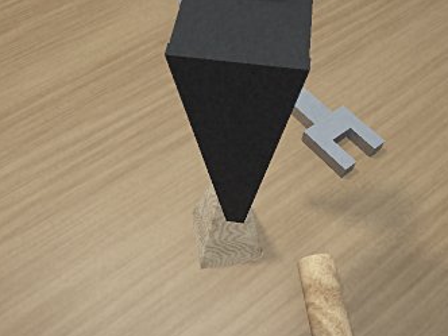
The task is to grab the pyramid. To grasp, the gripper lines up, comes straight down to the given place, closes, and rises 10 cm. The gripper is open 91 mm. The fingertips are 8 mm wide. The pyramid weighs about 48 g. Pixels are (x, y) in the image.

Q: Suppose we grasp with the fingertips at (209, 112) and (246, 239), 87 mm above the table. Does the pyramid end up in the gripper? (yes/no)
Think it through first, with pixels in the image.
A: Way in: clear.
The fingers overlap it by 11 mm from their tips.
Width at the pads: 7 mm
Once gripped, the pads press on it about 15° from head-on.
Weight: about 48 g
Center of mass: (226, 220), 0 mm horizontally from the middle of where it's gripped
The pads can hold that.
Answer: yes
